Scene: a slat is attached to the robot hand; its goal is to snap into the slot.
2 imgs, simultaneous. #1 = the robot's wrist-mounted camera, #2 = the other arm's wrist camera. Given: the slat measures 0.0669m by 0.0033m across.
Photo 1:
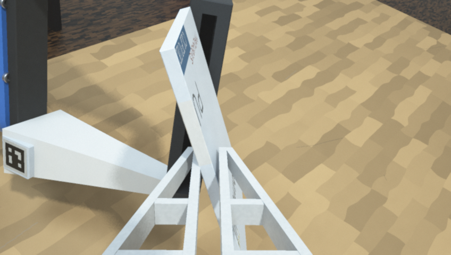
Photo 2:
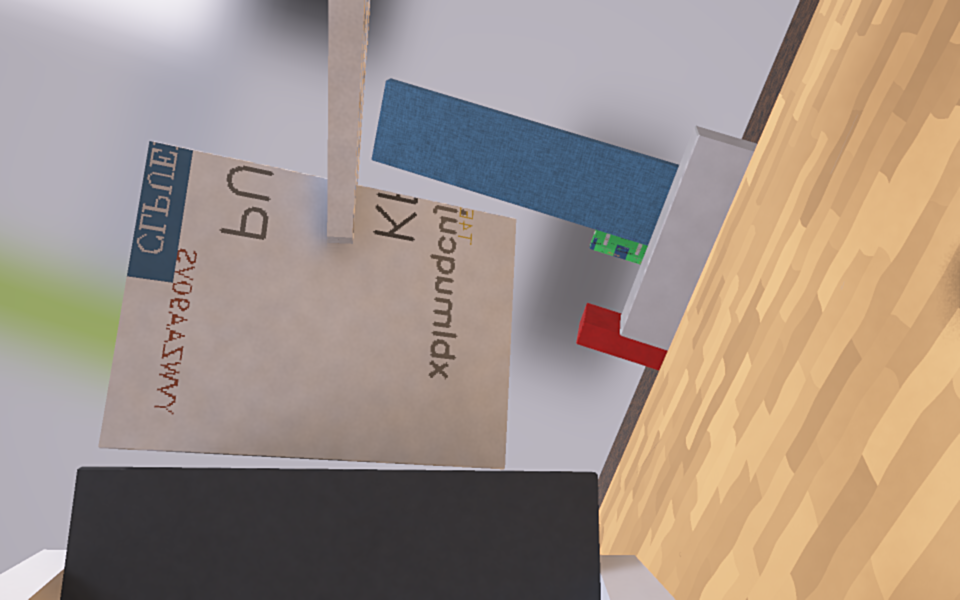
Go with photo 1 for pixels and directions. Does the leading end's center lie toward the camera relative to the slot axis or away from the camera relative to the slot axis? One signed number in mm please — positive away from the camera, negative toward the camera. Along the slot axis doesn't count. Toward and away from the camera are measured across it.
-4.5

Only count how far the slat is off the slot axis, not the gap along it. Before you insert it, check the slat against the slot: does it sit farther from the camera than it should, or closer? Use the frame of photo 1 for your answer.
Closer
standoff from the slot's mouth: 1.4 mm
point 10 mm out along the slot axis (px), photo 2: (349, 405)
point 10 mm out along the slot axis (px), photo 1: (193, 123)

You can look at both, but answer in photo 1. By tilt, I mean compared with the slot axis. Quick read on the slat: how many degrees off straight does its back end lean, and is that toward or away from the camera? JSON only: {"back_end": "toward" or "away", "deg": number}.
{"back_end": "away", "deg": 2.5}
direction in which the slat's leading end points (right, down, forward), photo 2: [-0.05, 0.97, -0.22]
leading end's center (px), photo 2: (322, 459)
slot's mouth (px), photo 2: (346, 469)

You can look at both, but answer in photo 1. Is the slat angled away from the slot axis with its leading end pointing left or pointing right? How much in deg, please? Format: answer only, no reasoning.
right, 0.6°

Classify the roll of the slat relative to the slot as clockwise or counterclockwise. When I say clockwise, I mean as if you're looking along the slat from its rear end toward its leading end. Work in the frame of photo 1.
counterclockwise

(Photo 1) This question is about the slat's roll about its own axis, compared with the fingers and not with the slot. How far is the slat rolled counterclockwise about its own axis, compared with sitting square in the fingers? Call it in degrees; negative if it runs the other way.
16.5
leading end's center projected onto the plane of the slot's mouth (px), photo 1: (213, 101)
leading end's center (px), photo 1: (213, 103)

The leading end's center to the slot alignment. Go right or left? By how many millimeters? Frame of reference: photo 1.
left, 6.4 mm

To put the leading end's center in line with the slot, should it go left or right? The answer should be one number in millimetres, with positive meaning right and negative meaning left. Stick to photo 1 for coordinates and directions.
-6.4
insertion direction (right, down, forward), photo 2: [-0.01, 0.97, -0.23]
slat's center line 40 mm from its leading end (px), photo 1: (211, 161)
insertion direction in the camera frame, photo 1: [-0.02, -0.40, 0.92]
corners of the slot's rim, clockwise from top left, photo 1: (202, 13), (217, 16), (188, 194), (175, 192)
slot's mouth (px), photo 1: (194, 112)
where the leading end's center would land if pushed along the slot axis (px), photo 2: (322, 468)
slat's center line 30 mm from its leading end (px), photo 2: (339, 285)

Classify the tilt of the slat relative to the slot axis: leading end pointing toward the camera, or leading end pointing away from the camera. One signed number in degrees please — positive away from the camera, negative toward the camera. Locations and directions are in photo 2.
0.8

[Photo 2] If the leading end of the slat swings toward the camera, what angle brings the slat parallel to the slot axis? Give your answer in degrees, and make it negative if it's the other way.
0.8
